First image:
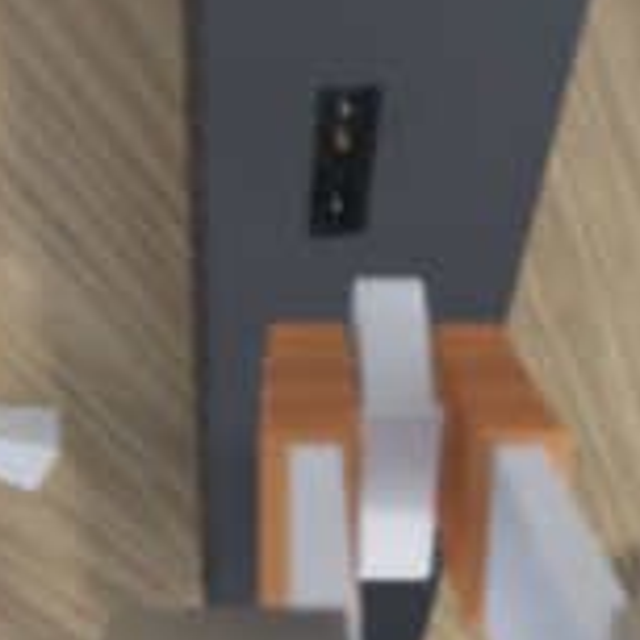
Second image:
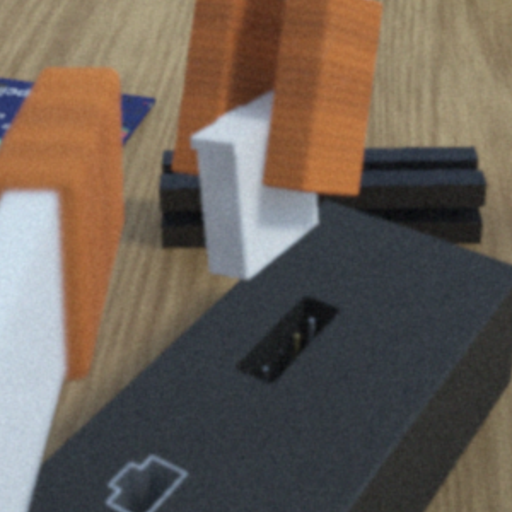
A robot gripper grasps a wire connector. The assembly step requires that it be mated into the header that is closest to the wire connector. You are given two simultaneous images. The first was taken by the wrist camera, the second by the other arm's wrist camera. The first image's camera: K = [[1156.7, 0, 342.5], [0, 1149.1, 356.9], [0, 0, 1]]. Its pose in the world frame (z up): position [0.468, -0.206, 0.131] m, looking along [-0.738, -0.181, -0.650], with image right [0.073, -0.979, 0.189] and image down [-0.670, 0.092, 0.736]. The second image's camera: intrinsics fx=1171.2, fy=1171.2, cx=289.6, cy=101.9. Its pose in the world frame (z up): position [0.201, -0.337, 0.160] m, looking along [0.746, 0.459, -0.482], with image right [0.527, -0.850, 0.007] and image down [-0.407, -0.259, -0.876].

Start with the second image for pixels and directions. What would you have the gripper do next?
Swing the wire connector's rear end 4.3° to the right and 11.2° nearer to the camera, pivoting on its leading end. Twist it 2.5° clockwise, as seen from its rear end. Move the wire connector 4.6 mm to the right and 8.8 mm further from the camera. Then slide it straight in.
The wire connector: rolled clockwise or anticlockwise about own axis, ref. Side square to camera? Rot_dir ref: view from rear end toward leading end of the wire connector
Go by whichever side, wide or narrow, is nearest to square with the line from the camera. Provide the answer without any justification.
Clockwise
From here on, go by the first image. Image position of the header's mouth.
(343, 166)
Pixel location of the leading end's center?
(384, 358)
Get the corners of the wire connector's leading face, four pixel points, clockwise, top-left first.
(354, 279), (421, 278), (409, 428), (350, 429)
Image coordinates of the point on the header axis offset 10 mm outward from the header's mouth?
(356, 210)
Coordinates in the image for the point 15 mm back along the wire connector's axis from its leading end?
(390, 435)
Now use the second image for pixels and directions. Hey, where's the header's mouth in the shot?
(289, 337)
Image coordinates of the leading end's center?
(266, 247)
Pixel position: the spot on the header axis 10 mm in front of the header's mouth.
(289, 299)
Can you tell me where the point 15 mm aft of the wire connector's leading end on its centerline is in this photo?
(259, 173)
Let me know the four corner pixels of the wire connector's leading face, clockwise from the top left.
(207, 273), (282, 217), (319, 223), (247, 281)
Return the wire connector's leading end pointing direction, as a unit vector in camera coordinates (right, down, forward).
[0.07, 0.95, 0.30]
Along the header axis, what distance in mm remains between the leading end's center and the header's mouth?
29.4 mm
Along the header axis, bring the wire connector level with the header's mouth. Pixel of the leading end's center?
(266, 366)
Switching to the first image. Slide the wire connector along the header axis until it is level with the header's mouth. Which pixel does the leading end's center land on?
(343, 217)
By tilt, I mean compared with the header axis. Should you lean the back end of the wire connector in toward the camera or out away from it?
away
